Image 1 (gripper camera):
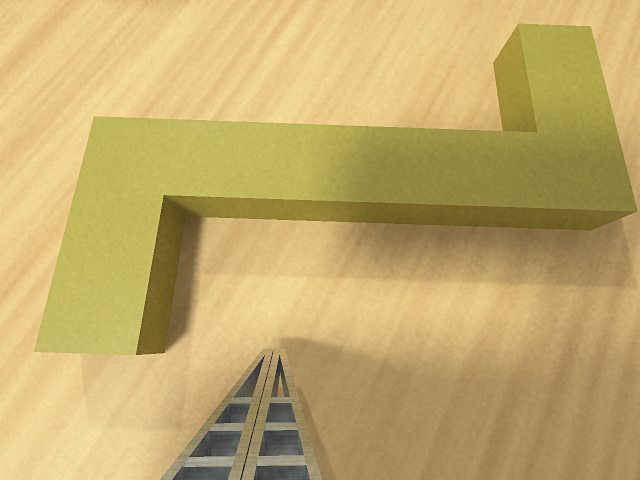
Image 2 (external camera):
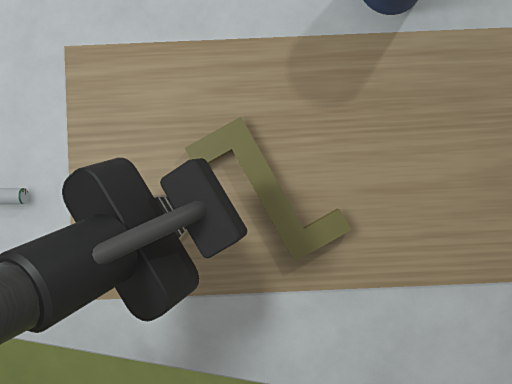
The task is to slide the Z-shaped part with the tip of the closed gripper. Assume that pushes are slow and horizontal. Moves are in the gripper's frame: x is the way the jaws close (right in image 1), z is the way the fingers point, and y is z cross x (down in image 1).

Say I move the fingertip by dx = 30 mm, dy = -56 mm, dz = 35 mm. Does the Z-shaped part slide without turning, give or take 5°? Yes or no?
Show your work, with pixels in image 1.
The push goes from (274, 355) to (376, 131).
In image 1, it goes mostly up.
The center of mass is at (354, 176).
The push's line passes through the center of mass.
Pushing up, through the center of mass, slides it with almost no turn.
Answer: Yes
